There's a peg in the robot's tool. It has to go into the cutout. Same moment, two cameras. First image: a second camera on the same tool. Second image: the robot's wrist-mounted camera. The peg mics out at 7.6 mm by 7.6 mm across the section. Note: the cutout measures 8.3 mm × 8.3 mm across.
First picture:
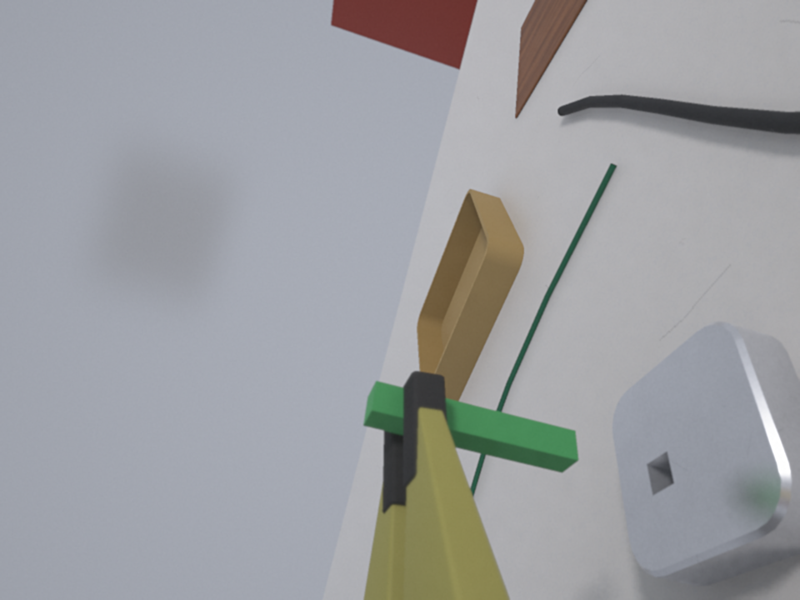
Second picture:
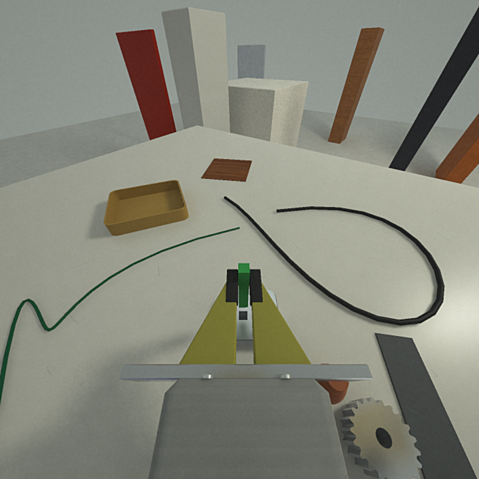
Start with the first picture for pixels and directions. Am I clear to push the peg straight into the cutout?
Yes. It's lined up and straight, so slide it straight in.
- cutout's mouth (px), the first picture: (659, 473)
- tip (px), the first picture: (568, 451)
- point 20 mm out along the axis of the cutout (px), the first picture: (586, 455)
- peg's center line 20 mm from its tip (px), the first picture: (491, 433)
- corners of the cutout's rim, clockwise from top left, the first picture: (646, 464), (667, 451), (674, 483), (652, 495)
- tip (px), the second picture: (243, 303)
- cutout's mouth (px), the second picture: (243, 315)
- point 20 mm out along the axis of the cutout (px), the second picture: (243, 305)
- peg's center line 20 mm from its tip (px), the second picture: (243, 291)
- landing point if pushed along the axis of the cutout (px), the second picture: (243, 315)
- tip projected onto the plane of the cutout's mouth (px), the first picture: (660, 473)
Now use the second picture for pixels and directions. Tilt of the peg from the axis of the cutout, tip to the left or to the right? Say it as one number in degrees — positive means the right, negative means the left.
0
